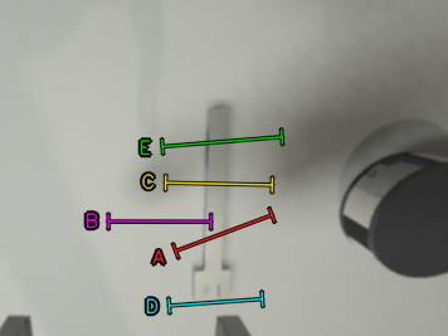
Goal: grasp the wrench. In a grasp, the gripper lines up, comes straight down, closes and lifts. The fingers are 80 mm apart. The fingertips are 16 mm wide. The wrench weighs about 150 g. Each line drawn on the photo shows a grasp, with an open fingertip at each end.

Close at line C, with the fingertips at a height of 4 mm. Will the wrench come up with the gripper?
Yes.
